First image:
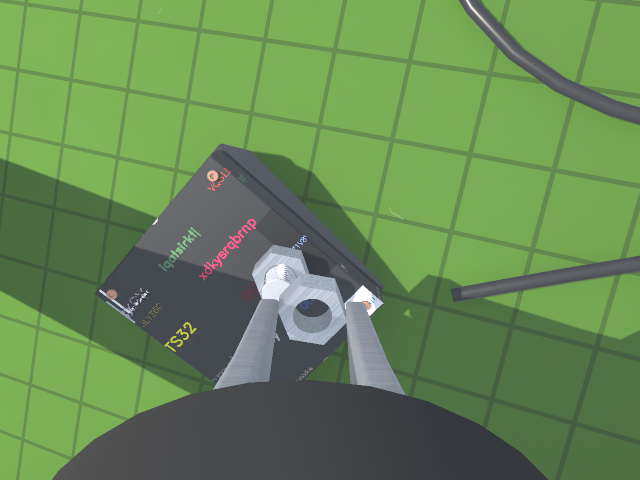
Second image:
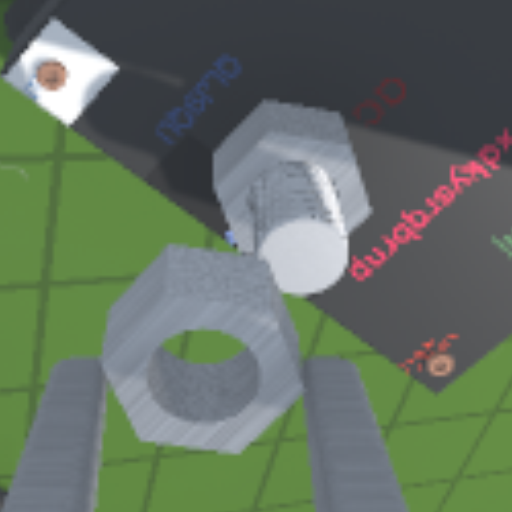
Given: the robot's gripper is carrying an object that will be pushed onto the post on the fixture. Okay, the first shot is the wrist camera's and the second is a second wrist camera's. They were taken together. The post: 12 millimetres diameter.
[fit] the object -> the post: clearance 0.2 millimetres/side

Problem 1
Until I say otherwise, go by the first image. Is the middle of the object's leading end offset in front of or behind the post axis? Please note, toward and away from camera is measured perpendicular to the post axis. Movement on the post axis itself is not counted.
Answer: in front
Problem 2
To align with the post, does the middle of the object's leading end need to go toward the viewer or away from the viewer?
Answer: away
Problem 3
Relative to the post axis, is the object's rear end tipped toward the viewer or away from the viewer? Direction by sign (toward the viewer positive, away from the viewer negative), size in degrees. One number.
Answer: -3
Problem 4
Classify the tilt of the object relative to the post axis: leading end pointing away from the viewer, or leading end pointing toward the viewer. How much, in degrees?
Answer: 3° toward
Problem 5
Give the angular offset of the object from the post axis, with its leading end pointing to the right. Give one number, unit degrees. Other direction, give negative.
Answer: -1
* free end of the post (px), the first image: [278, 294]
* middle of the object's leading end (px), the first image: [312, 300]
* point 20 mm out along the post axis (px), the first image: [273, 320]
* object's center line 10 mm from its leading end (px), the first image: [312, 315]
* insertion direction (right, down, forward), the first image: [0.00, -0.31, 0.95]
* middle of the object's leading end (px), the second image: [204, 320]
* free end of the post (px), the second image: [302, 258]
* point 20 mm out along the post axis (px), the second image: [319, 368]
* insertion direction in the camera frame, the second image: [0.00, -0.44, 0.90]
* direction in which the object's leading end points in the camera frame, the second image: [0.01, -0.39, 0.92]
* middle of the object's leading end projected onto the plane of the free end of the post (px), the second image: [204, 273]
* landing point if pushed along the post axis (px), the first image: [312, 289]
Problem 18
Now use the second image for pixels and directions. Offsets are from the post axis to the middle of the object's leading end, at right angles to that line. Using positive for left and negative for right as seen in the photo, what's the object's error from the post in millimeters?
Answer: +12.3 mm
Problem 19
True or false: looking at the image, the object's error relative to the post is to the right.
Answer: False
